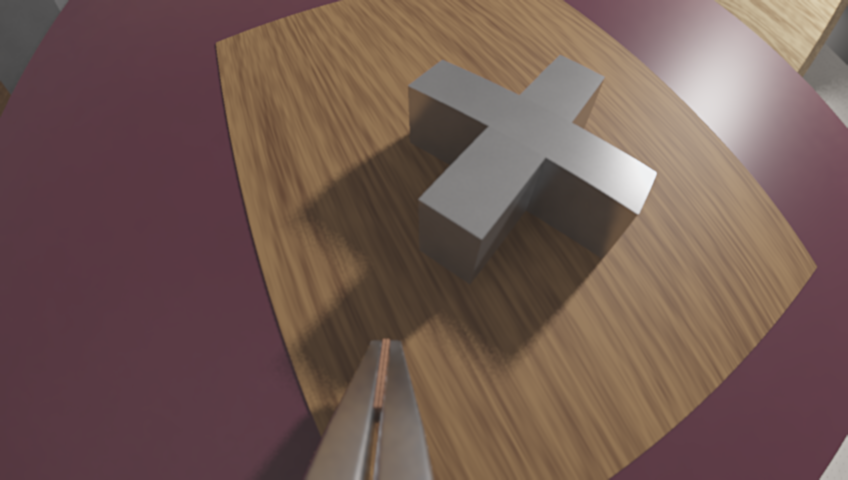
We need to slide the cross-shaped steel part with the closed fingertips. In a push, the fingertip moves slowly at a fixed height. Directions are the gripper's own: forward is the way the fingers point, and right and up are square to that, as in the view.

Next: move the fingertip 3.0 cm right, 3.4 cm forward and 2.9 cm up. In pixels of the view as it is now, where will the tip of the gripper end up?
(482, 212)

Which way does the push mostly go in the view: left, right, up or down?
up

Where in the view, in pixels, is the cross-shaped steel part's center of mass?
(523, 153)

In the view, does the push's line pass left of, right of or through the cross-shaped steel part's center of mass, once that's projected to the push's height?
Through it

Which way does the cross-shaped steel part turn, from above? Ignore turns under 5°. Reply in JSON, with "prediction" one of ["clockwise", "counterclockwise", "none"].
{"prediction": "none"}

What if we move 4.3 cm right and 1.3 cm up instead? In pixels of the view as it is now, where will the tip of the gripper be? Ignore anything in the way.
(541, 303)

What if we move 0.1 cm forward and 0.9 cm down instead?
(388, 369)

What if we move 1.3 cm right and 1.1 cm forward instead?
(430, 325)
